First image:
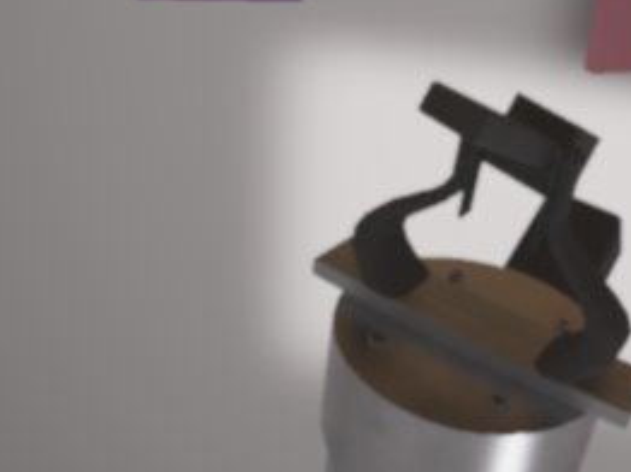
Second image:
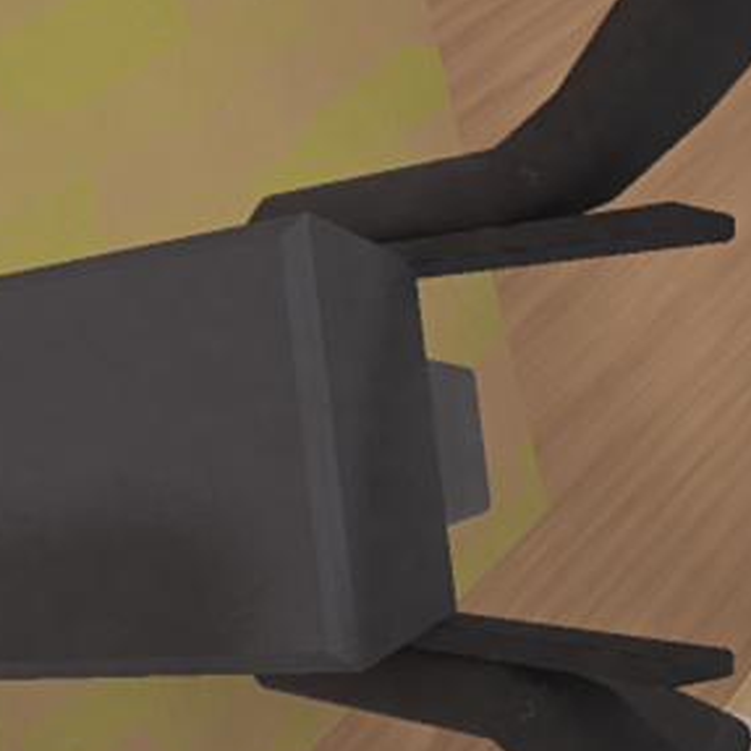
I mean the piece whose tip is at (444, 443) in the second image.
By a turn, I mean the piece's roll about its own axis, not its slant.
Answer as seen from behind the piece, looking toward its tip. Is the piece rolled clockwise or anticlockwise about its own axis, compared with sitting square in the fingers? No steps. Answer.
Anticlockwise
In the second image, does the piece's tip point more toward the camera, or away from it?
Away
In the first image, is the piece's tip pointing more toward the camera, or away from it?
Toward
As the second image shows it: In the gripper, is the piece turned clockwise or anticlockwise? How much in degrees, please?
7 deg anticlockwise
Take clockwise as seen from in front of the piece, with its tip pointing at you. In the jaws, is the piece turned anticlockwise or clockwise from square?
Clockwise
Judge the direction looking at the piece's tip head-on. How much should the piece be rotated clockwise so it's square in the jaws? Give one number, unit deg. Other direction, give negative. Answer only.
-7
